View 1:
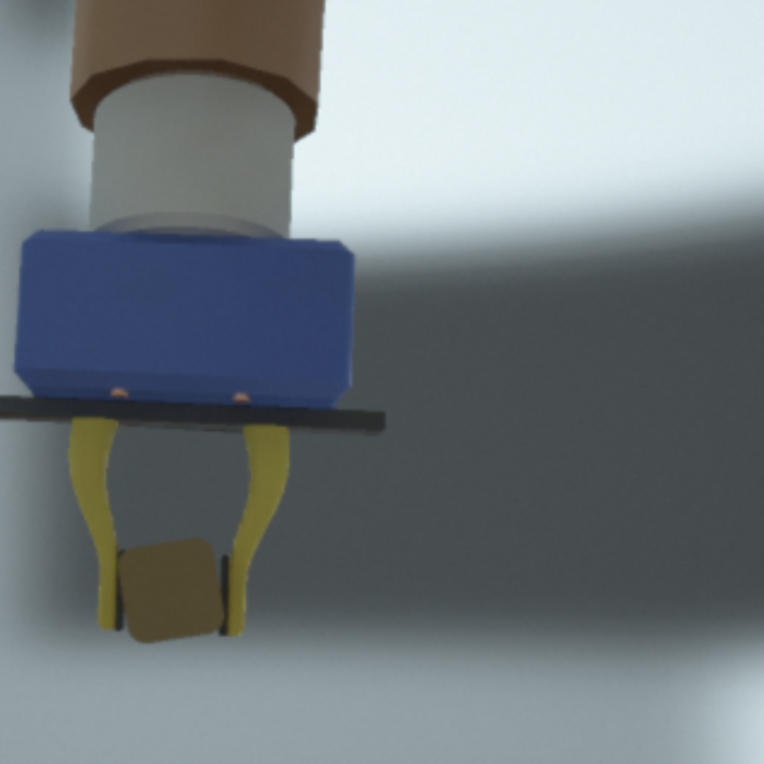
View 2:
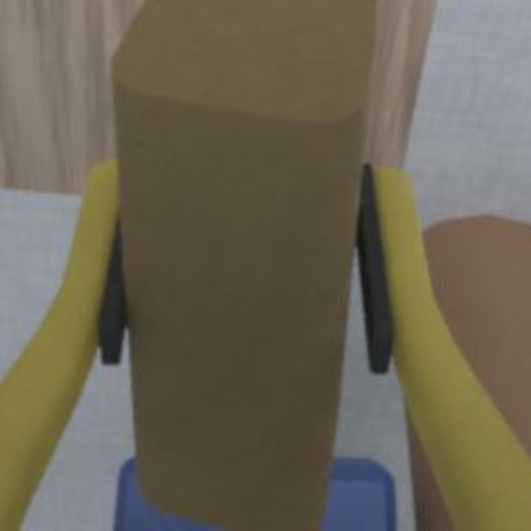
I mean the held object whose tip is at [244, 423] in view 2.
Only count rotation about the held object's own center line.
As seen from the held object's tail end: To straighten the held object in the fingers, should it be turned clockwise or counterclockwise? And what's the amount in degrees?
counterclockwise, 11.7°

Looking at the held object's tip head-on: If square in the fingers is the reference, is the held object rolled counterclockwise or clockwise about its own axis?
counterclockwise
